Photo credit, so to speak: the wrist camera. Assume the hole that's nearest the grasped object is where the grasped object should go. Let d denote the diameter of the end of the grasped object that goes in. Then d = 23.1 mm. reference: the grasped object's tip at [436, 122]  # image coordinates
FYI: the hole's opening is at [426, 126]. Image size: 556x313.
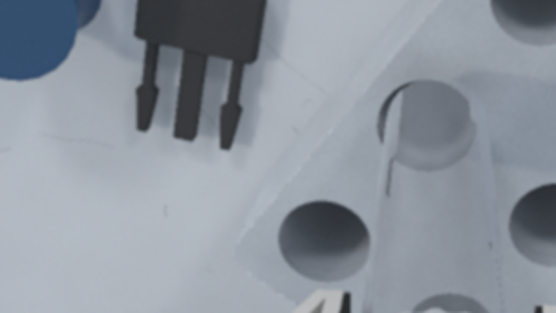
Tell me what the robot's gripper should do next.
Swing the grasped object's back end 2 degrees left, pivoting on its leading end. Move the grasped object 2.2 mm left and 4.9 mm to the far side. Then push it straight in.
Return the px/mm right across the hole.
4.1
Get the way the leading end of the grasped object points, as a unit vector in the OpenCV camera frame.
[0.02, -0.41, 0.91]
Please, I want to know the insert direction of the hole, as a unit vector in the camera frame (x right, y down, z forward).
[0.06, -0.40, 0.91]
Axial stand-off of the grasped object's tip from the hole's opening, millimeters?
8.7 mm
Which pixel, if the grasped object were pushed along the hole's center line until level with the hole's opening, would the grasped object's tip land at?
[437, 108]
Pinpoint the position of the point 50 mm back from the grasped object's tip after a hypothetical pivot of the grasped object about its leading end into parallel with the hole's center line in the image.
[425, 225]
